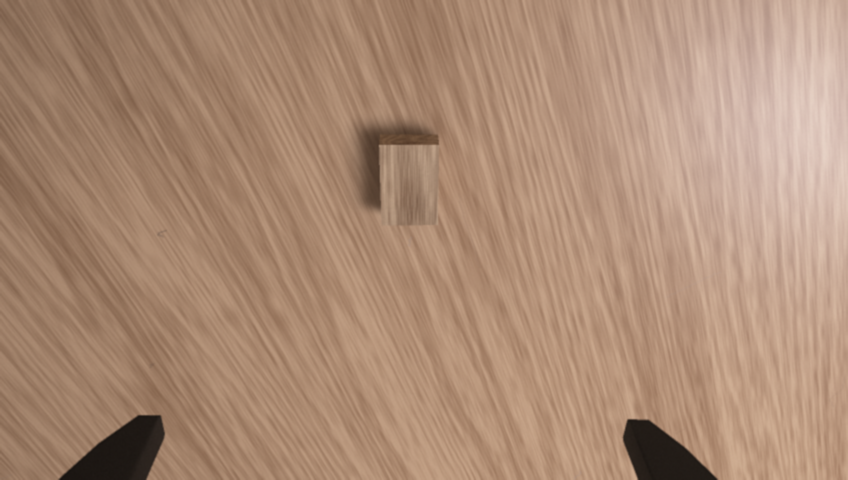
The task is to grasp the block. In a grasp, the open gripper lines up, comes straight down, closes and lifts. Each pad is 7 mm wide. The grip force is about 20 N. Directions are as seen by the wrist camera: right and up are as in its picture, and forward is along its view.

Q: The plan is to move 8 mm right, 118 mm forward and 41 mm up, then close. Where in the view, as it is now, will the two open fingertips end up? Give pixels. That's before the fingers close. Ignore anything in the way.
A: [307, 229] and [551, 233]

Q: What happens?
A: The fingers miss it, and close on air.

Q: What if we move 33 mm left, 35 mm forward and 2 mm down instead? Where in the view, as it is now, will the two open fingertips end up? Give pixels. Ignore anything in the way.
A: [89, 392] and [456, 396]

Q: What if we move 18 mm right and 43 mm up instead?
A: [255, 208] and [714, 217]
